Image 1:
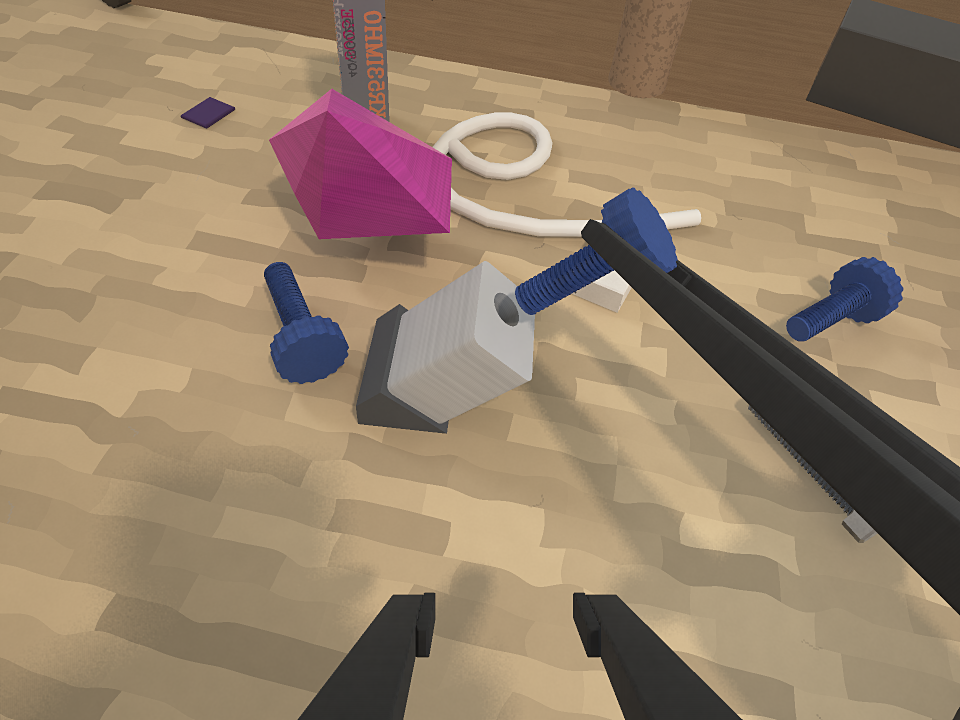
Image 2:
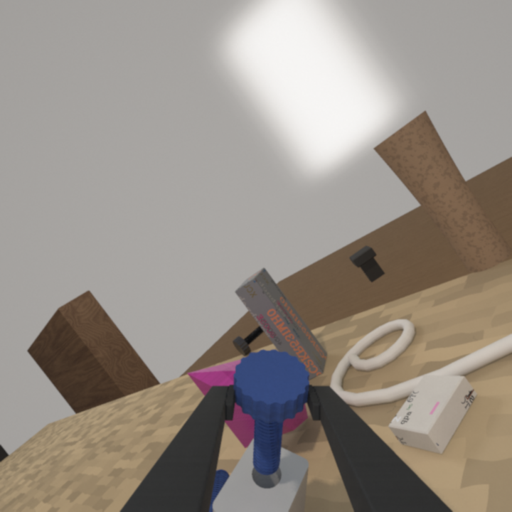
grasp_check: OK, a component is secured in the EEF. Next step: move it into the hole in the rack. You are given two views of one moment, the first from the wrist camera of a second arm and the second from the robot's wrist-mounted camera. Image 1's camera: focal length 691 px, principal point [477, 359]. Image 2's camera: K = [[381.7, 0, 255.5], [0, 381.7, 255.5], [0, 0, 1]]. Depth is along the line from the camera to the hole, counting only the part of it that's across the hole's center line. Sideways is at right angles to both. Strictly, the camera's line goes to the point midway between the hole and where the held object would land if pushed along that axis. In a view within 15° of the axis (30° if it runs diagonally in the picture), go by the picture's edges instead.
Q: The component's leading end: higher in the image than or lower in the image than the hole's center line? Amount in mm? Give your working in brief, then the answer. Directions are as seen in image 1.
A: Leading end at [525, 300], hole at [506, 309]
Gap along the axis ≈ 7.2 mm
Pushed straight in, it lands at [506, 311]
Its miss has a component of 1.7 px toward the bottom of the picture
Scale that way ≈ 3.33 px/mm
Offset = 1.7 / 3.33 = 0.5 mm
=> lower, 0.5 mm
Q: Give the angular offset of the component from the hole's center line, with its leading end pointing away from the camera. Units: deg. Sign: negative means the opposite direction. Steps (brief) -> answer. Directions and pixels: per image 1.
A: Leading end at [525, 300]
30 mm back along its center line: [610, 252]
If it were straight, that would be at [609, 251]
The difference has a component of 1.1 px further from the camera
At about 1.42 px/mm, that's 1.1 / 1.42 = 0.8 mm
Its rear end leans asin(0.8 / 30) = 2° that way, so its leading end points nearer to the camera
=> -2
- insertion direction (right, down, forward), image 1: [-0.72, 0.39, 0.58]
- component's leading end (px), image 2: [266, 463]
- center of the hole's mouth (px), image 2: [266, 473]
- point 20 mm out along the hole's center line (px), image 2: [267, 437]
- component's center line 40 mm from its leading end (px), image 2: [271, 381]
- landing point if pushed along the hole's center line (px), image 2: [266, 475]
